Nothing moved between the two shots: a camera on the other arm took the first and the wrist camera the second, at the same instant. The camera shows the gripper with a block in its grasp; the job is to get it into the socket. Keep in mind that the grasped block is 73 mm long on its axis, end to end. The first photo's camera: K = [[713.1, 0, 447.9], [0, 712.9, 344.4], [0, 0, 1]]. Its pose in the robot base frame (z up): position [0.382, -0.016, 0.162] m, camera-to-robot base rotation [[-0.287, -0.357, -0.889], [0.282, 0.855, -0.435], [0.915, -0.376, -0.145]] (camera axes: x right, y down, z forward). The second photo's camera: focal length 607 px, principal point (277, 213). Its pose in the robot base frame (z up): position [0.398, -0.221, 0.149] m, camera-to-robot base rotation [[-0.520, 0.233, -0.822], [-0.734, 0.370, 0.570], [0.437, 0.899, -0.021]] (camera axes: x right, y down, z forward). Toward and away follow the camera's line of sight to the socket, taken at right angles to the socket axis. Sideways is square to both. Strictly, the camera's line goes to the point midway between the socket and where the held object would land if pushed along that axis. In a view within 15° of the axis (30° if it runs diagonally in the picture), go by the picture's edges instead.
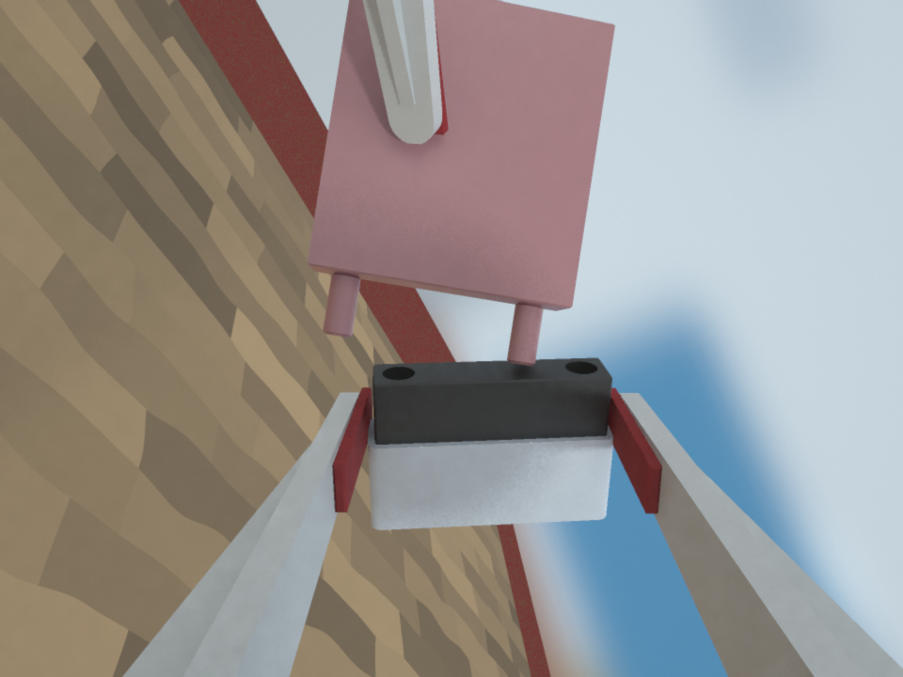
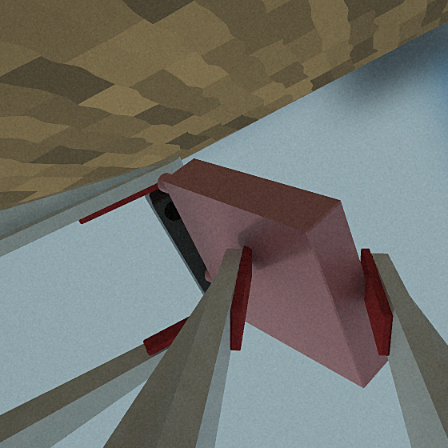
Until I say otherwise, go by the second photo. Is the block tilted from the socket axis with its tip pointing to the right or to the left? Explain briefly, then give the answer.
Tip at (189, 229)
50 mm back along its center line: (290, 274)
If it were straight, that would be at (219, 289)
The difference has a component of 71.8 px to the right
At about 3.74 px/mm, that's 71.8 / 3.74 = 19.2 mm
Its back end leans asin(19.2 / 50) = 23° that way, so its tip points to the left
=> Left
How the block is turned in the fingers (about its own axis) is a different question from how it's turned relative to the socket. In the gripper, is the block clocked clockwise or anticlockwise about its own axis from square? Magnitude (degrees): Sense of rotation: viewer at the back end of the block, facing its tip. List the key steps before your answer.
Across its tip, its midline runs from (182, 235) to (195, 224)
Square in the fingers, that would run from (181, 231) to (196, 228)
So it's rolled about 27° anticlockwise
=> 27° anticlockwise
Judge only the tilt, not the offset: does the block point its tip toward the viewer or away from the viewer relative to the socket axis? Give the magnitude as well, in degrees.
10° toward
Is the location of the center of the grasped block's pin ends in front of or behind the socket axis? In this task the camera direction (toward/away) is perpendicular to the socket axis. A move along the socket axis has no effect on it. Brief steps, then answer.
The second photo: tip at (189, 229), socket at (201, 257)
The first photo: tip at (429, 350), socket at (490, 370)
Let g be the gap along the axis, d the offset away from the second photo's camera, and s the offset to the right in the second photo
s ≈ 0.4 mm
In the second photo it looks -10.2 mm out along the axis: 0.39 g + 0.92 d = -10.2
In the first photo it looks 3.9 mm out along the axis: 0.91 g + 0.04 d + 0.41 s = 3.9
Solving: g = 4.7 mm, d = -13.1 mm
=> In front
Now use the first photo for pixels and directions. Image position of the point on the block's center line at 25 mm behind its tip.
(447, 234)
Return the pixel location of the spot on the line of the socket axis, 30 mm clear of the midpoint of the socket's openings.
(494, 232)
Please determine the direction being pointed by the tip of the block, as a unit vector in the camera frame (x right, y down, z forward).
[-0.15, 0.99, -0.02]
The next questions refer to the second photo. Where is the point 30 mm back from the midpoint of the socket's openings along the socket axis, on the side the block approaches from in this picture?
(219, 292)
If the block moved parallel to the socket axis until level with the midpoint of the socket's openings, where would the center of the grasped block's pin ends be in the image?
(186, 225)
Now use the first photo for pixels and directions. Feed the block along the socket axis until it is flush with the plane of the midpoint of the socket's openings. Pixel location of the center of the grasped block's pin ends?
(430, 370)
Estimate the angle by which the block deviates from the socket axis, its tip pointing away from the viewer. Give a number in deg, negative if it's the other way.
-23
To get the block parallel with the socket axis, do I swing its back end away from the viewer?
No
